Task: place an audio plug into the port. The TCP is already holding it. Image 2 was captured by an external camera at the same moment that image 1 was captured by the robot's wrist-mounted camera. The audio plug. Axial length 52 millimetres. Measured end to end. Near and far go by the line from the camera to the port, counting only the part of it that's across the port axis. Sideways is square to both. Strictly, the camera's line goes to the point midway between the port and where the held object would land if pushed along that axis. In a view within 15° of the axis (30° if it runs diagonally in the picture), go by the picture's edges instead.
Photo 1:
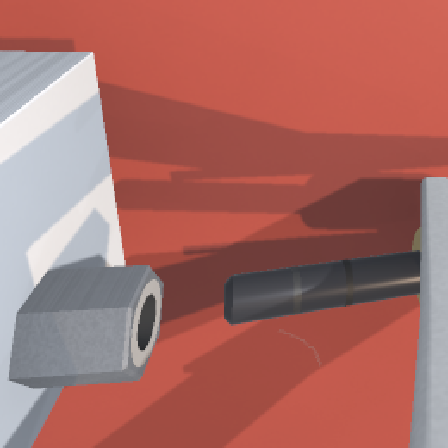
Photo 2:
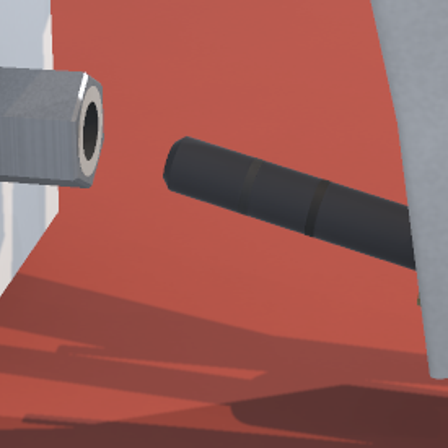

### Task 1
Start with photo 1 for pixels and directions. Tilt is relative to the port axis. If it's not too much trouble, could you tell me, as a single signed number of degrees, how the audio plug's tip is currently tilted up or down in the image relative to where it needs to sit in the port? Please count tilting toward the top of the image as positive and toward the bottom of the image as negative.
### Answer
-5°
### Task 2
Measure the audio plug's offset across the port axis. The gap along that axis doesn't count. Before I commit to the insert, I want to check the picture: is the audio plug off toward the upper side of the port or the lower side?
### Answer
It's off toward the upper side in the picture.
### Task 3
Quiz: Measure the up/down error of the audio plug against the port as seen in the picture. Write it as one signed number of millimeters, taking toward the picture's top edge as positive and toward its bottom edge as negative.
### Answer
+2.0 mm
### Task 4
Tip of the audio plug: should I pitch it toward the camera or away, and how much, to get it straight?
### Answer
Away, 12°
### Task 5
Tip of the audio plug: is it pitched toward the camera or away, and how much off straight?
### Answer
Toward, 12°
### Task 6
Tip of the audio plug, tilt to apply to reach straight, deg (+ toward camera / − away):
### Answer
-12°
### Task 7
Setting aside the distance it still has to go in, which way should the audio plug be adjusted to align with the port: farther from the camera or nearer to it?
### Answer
Nearer
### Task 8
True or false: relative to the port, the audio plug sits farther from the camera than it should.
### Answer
True
